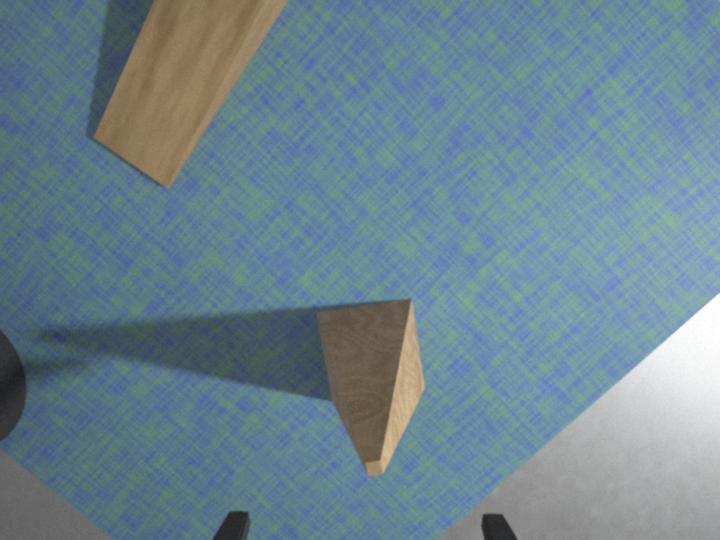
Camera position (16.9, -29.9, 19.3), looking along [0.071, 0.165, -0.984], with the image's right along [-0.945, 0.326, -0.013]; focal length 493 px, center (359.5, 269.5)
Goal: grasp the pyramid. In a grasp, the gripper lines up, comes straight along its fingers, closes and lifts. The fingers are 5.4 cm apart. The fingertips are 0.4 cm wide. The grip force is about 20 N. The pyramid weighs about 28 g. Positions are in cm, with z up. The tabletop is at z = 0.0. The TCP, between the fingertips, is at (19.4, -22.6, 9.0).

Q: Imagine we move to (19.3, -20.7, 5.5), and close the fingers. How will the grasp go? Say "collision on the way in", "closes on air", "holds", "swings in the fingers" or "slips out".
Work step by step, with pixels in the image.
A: Open fingertips: (298, 490) and (473, 491)
Their height above the table: 5.5 cm
Way in: clear.
Between the pads: nothing. They close 1.6 cm to the side of it.
Answer: closes on air

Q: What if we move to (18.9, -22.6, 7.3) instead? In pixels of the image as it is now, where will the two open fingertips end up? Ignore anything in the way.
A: (283, 467) and (486, 469)

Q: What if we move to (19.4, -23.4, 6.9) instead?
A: (256, 438) and (454, 440)

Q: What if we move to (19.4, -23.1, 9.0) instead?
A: (240, 496) and (474, 498)

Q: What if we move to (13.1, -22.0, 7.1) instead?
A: (495, 421) and (701, 422)

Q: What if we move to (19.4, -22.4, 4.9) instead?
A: (282, 434) and (453, 435)

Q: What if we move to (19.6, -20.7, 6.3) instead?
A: (285, 511) and (470, 513)

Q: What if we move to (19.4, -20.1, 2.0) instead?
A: (315, 447) and (457, 448)
